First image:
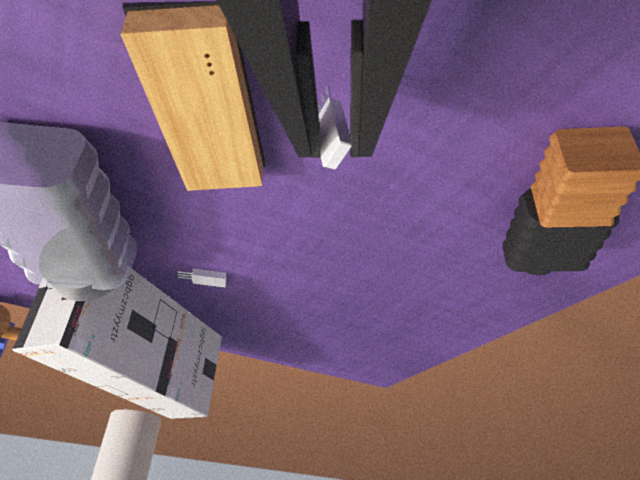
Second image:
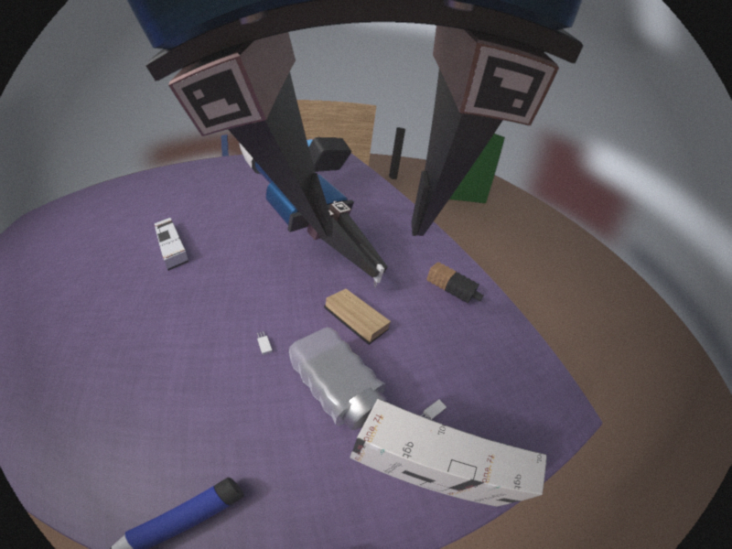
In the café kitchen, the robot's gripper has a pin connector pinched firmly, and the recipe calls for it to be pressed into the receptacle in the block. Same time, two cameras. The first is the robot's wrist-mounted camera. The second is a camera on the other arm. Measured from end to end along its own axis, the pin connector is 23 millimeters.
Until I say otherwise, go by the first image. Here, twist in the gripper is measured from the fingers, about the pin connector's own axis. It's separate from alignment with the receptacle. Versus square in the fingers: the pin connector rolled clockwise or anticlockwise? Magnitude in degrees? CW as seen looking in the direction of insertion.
Clockwise, 29 deg
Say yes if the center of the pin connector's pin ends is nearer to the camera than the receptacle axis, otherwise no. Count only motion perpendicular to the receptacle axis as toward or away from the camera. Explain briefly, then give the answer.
The first image: tip at (322, 94), receptacle at (209, 65)
The second image: tip at (374, 286), receptacle at (348, 296)
Let g be the gap along the axis, d the offset away from the first image's camera, and s the offset to the right in the first image
s ≈ 29.8 mm
In the first image it looks 0.6 mm out along the axis: 0.59 g + 0.79 d - 0.15 s = 0.6
In the second image it looks 14.5 mm out along the axis: 0.79 g - 0.46 d + 0.4 s = 14.5
Solving: g = 4.9 mm, d = 2.8 mm
Final answer: No
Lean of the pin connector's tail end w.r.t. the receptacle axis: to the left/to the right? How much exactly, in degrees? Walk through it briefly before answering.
Tip at (322, 94)
20 mm back along its center line: (335, 146)
If it were straight, that would be at (326, 147)
The difference has a component of 8.9 px to the right
At about 4.06 px/mm, that's 8.9 / 4.06 = 2.2 mm
Its tail end leans asin(2.2 / 20) = 6° that way, so its tip points to the left
Final answer: Right, 6 deg
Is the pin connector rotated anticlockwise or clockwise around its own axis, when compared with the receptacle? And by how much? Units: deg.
Clockwise, 29 deg
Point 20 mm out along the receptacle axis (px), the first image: (202, 117)
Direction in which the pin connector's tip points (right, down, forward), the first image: [-0.15, -0.81, 0.56]
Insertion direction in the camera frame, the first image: [-0.04, -0.83, 0.56]
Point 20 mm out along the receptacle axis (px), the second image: (351, 279)
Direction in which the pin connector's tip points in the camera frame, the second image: [-0.25, 0.84, 0.47]
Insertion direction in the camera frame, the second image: [-0.18, 0.81, 0.55]
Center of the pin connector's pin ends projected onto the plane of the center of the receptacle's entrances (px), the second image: (373, 290)
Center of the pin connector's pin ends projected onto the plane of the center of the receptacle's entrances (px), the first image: (322, 82)
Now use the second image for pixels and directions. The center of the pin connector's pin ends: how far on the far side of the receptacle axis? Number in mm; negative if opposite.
18.9
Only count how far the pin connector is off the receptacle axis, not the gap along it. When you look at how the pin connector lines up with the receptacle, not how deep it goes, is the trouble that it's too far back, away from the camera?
Yes
